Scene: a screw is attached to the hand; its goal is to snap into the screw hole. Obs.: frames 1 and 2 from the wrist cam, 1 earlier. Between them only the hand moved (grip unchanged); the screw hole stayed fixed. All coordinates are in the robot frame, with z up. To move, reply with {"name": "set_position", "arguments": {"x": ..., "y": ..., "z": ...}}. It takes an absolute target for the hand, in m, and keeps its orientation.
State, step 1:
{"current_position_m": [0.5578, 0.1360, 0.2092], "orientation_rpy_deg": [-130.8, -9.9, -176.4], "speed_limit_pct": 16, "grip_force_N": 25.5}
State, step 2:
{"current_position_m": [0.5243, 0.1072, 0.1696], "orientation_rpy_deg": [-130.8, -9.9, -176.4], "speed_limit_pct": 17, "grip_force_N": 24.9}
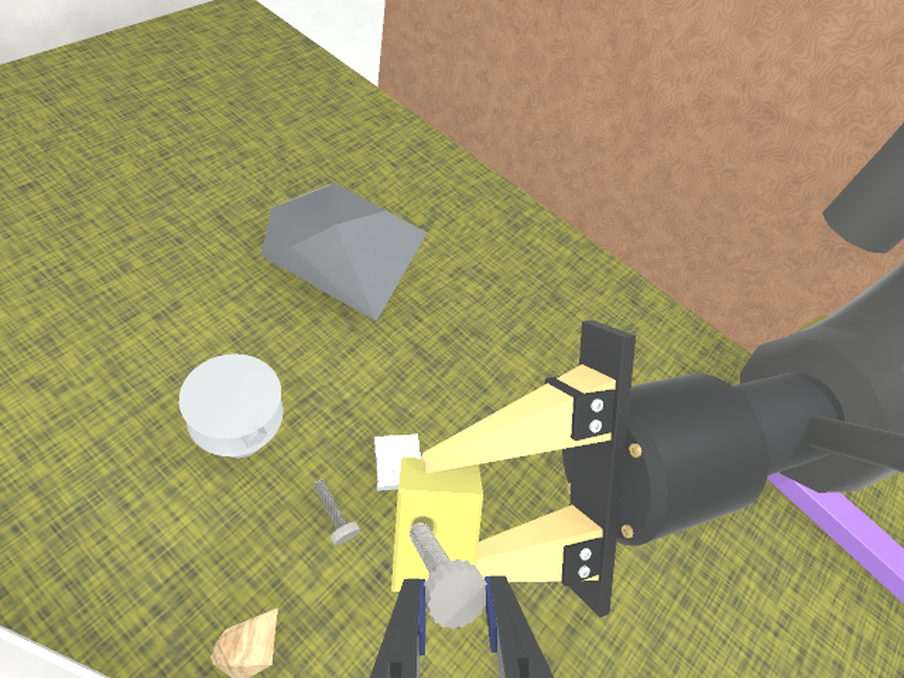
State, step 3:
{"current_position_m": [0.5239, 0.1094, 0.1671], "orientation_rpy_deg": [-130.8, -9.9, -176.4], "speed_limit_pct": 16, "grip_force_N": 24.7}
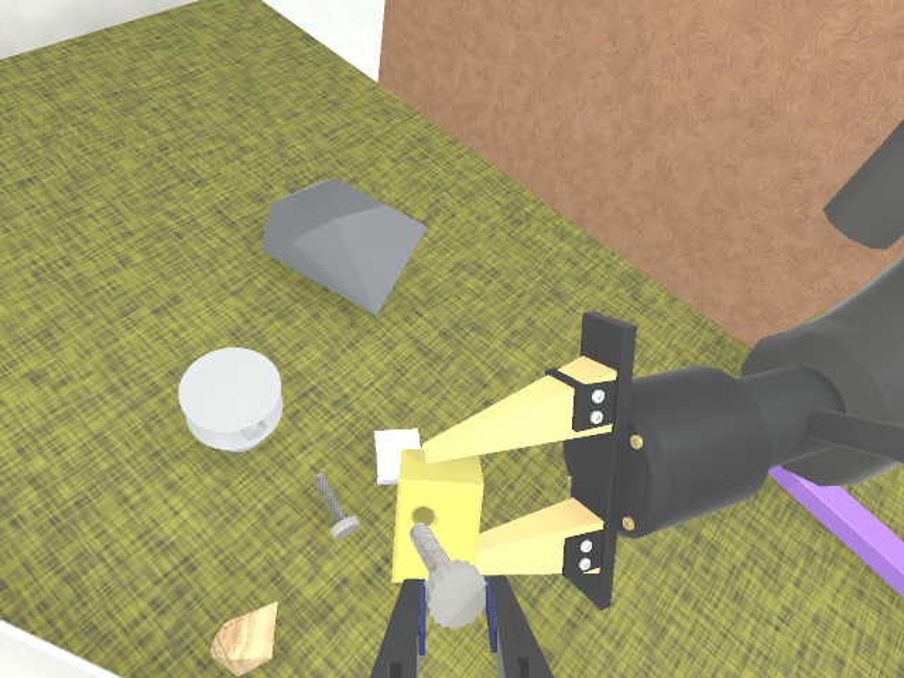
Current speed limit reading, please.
16%
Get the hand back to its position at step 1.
{"name": "set_position", "arguments": {"x": 0.5578, "y": 0.1360, "z": 0.2092}}
